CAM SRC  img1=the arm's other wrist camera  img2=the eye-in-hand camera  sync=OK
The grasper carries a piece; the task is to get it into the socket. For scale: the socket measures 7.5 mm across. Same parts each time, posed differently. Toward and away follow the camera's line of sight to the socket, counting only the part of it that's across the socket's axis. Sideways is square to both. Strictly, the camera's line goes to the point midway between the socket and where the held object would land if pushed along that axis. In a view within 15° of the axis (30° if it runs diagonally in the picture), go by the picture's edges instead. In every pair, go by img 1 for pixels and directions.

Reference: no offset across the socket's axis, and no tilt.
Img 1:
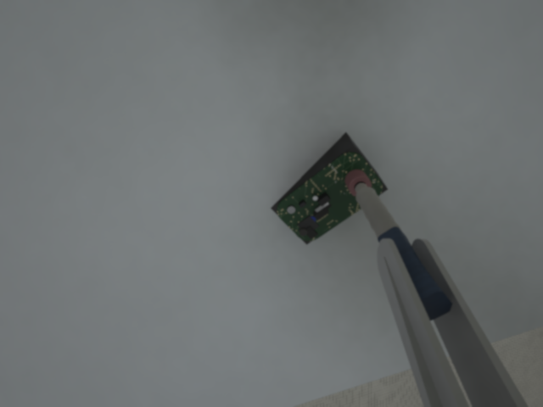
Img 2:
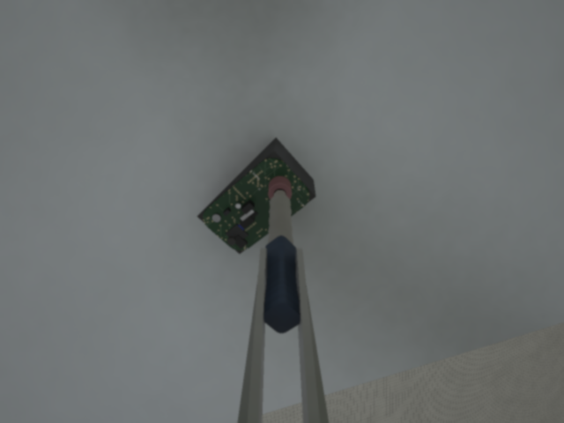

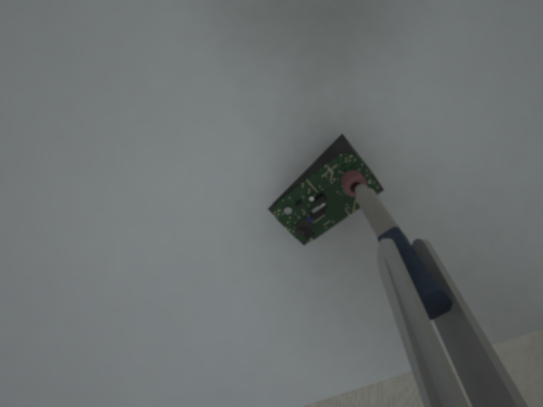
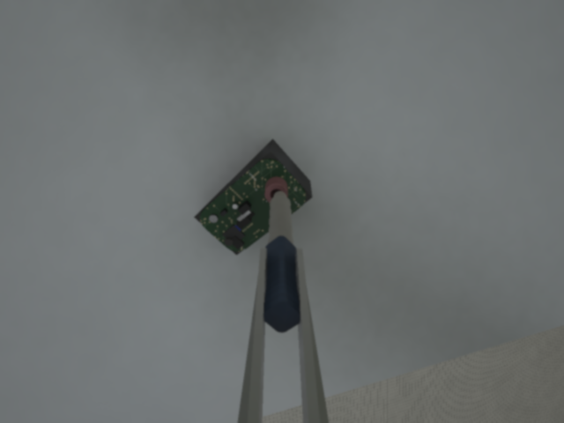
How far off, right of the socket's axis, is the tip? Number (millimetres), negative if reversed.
2.2
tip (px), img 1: [360, 189]
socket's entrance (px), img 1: [356, 187]
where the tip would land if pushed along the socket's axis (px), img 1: [359, 187]
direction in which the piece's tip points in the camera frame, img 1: [0.00, -0.46, 0.89]

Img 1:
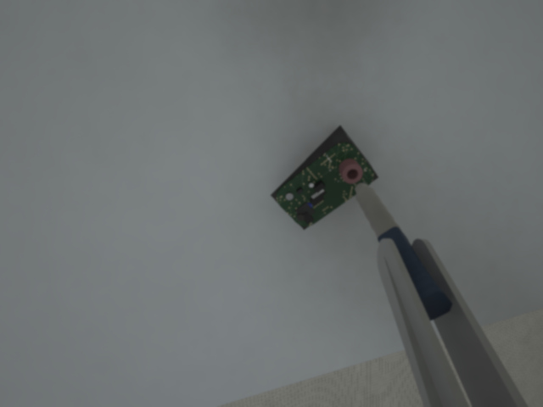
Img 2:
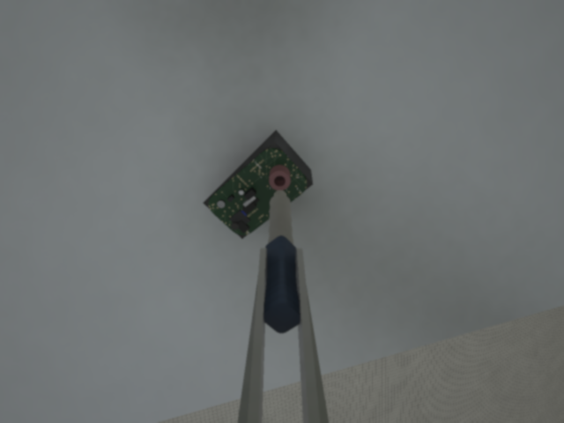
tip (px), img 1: [361, 188]
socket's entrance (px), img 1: [352, 174]
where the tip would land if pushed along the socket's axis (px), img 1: [352, 174]
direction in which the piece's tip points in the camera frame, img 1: [0.00, -0.47, 0.88]

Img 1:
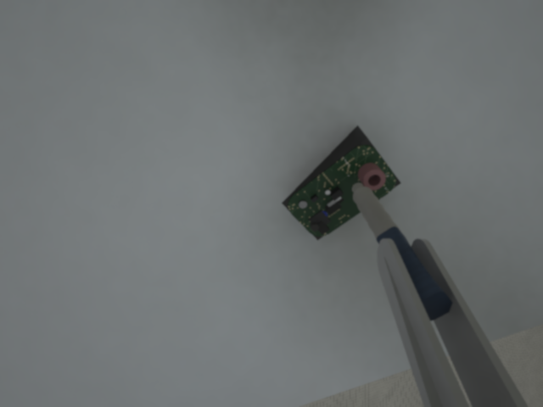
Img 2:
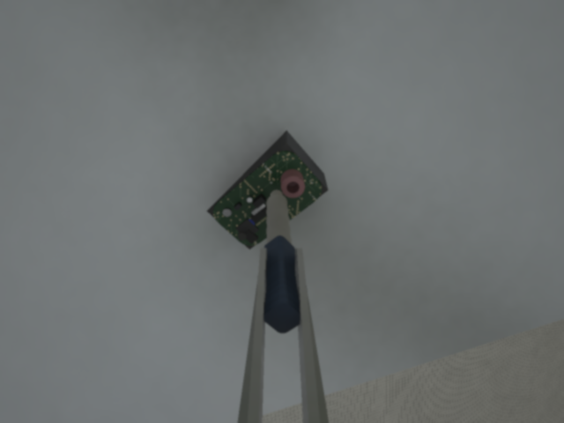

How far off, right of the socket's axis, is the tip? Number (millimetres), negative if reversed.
-10.4
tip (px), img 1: [357, 188]
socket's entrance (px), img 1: [374, 180]
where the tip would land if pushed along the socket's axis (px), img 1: [357, 187]
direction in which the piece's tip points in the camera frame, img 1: [-0.03, -0.47, 0.88]
